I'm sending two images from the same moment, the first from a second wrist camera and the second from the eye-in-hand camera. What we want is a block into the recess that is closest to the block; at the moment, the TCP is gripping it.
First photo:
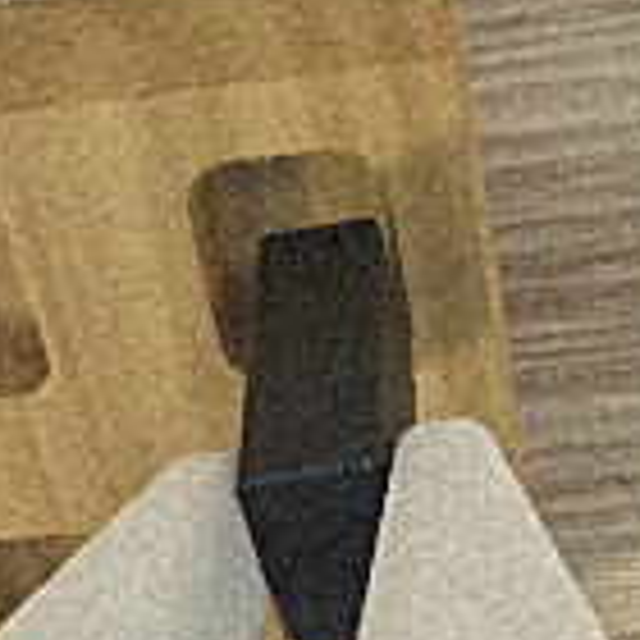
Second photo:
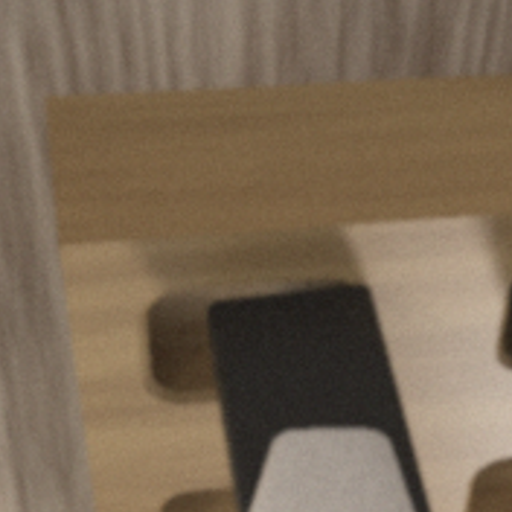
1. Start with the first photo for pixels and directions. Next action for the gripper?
Roll the block 3° clockwise, as seen from its back end. Shift the block 0.3 cm to the left and 0.3 cm toward the viewer. Then slide it straight in.
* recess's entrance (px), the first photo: (302, 269)
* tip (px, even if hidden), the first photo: (337, 304)
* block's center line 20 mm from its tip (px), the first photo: (333, 456)
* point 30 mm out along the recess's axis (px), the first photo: (278, 510)
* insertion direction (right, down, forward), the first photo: [-0.01, -0.51, 0.86]
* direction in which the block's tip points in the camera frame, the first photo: [-0.03, -0.50, 0.87]
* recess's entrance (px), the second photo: (253, 343)
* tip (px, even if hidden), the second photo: (290, 325)
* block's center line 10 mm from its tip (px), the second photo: (306, 398)
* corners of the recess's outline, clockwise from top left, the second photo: (145, 299), (359, 282), (350, 383), (153, 401)
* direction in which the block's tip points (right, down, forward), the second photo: [-0.21, -0.78, 0.59]
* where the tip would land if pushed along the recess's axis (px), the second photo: (289, 323)
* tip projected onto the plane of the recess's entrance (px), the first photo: (337, 302)
